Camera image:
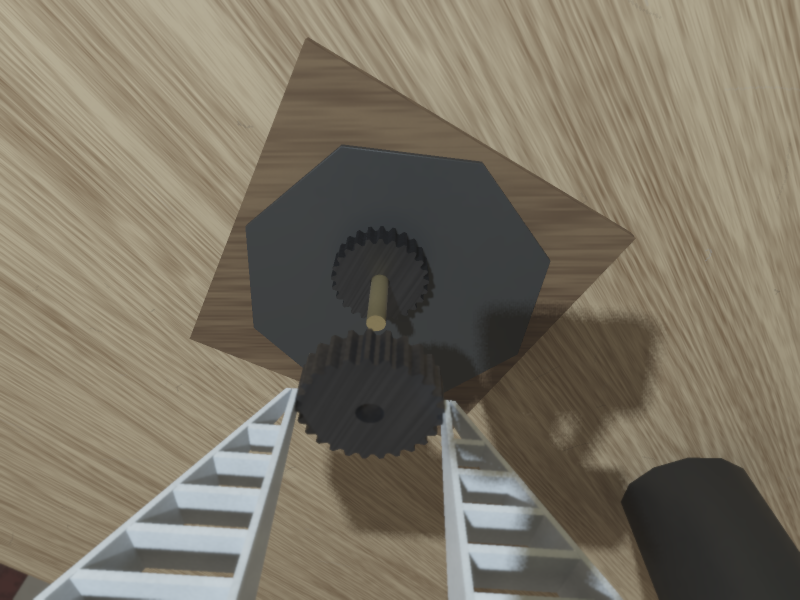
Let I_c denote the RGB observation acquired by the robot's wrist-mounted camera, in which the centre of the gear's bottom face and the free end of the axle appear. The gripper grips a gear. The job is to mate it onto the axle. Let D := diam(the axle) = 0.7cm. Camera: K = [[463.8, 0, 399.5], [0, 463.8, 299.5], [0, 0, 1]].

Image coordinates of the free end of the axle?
(376, 323)

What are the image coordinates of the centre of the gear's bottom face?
(372, 382)

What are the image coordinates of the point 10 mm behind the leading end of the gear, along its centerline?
(370, 410)

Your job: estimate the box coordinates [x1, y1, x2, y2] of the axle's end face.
[366, 315, 385, 330]

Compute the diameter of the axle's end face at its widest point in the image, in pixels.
20

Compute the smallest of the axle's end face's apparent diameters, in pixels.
15

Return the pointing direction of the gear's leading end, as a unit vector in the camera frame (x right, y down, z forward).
[0.02, -0.59, 0.81]

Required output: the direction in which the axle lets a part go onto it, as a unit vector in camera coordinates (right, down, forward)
[0.02, -0.57, 0.82]

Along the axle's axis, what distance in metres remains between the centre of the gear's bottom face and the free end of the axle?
0.0370 m

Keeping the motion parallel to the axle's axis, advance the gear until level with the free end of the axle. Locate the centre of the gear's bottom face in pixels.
(379, 306)

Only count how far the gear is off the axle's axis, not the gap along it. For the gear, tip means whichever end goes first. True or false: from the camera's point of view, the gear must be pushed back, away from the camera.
True

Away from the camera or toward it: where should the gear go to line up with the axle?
Away from it

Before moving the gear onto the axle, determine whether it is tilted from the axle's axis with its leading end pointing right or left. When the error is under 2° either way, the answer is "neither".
neither

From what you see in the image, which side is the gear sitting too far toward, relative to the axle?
The right

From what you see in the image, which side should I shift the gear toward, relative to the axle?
The left
